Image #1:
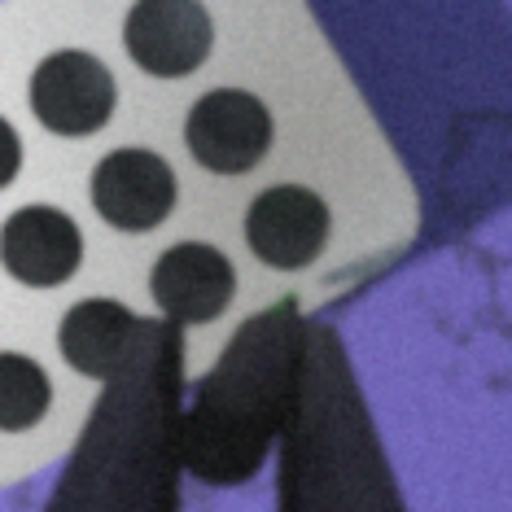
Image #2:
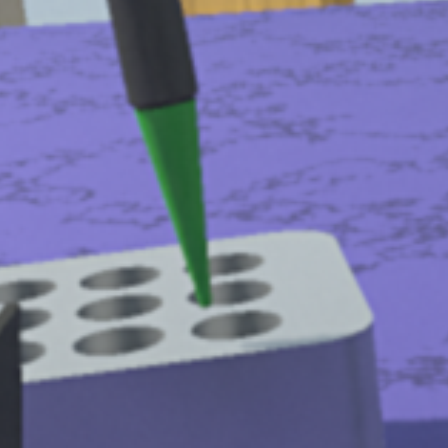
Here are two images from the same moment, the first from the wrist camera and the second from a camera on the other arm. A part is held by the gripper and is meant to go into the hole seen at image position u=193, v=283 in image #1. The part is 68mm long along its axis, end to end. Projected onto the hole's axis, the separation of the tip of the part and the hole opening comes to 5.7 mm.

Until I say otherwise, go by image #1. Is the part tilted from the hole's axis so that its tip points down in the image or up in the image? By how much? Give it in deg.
Down, 1°
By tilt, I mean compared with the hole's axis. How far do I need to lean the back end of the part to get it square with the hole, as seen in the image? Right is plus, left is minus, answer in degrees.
6°
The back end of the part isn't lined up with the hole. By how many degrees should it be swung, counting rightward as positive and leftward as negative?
+6°
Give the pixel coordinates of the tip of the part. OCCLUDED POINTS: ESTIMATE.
(293, 295)
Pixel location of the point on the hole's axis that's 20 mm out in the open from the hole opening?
(181, 317)
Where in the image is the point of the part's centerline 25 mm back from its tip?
(272, 339)
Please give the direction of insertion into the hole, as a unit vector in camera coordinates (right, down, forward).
[0.05, -0.22, 0.98]
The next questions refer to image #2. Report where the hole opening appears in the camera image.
(119, 340)
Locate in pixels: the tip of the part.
(206, 306)
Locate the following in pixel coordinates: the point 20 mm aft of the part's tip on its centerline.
(177, 164)
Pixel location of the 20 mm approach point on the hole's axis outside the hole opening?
(99, 204)
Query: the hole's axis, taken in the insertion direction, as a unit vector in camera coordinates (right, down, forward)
[0.10, 0.96, 0.27]
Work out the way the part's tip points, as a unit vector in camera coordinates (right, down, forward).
[0.18, 0.96, 0.21]
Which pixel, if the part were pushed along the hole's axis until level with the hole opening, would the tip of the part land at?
(211, 346)
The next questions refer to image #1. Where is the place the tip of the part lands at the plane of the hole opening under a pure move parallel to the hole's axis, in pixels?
(293, 286)
